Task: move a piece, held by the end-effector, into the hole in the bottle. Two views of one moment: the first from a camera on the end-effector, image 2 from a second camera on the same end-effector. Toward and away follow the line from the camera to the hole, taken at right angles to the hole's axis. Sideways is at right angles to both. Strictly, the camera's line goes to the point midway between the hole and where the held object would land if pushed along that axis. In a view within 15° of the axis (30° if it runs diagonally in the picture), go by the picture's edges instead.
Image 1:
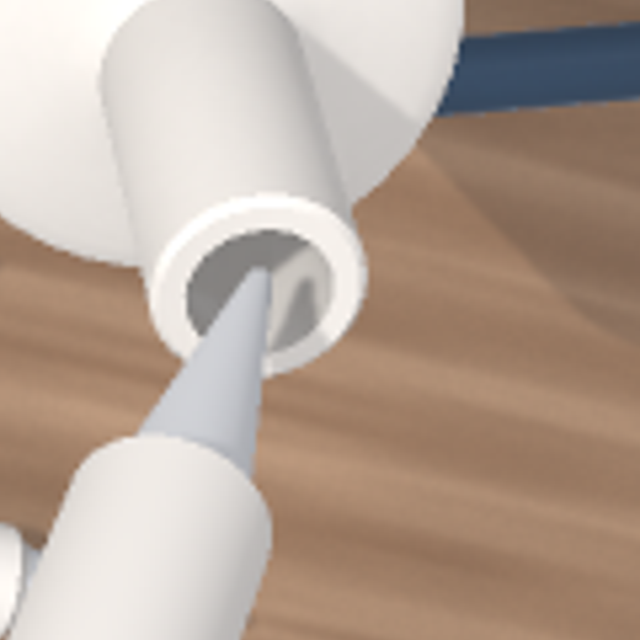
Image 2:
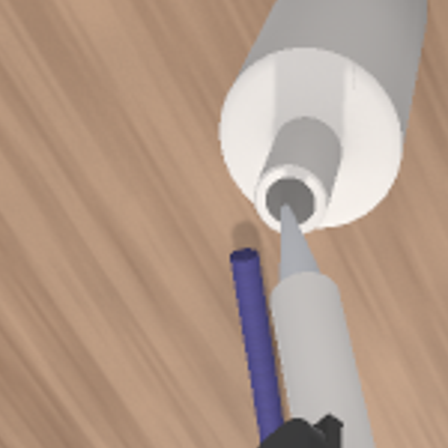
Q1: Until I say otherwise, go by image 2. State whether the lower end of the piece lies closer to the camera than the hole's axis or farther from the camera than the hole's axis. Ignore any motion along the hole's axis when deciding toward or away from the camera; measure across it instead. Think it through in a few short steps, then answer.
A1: Image 2: tip at (285, 208), hole at (290, 201)
Image 1: tip at (259, 280), hole at (259, 293)
Let g be the gap along the axis, d the offset away from image 2's camera, and s the offset to the right in image 2
s ≈ -0.3 mm
In image 2 it looks 1.1 mm out along the axis: 0.43 g + 0.9 d = 1.1
In image 1 it looks -0.6 mm out along the axis: 0.6 g - 0.79 d + 0.13 s = -0.6
Solving: g = 0.4 mm, d = 1.0 mm
Final answer: farther

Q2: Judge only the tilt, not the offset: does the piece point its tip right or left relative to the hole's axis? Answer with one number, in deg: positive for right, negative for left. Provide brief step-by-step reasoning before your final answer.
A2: Tip at (285, 208)
30 mm back along its center line: (316, 356)
If it were straight, that would be at (251, 308)
The difference has a component of 78.5 px right
At about 7.85 px/mm, that's 78.5 / 7.85 = 10.0 mm
Its back end leans asin(10.0 / 30) = 19° that way, so its tip points left
Final answer: -19

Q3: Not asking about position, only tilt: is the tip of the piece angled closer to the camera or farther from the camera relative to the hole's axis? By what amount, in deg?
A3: closer, 9 degrees

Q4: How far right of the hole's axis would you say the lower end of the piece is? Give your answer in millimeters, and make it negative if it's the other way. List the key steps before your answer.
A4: Tip at (285, 208), hole at (290, 201)
Gap along the axis ≈ 0.4 mm
Pushed straight in, it lands at (286, 207)
Its miss has a component of 2.3 px left
Scale that way ≈ 7.01 px/mm
Offset = 2.3 / 7.01 = 0.3 mm
Final answer: -0.3
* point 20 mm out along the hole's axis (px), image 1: (329, 556)
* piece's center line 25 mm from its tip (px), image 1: (138, 604)
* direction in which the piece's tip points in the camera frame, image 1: [0.23, -0.72, 0.65]
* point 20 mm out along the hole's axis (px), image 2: (269, 264)
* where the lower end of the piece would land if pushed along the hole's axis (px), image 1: (258, 275)
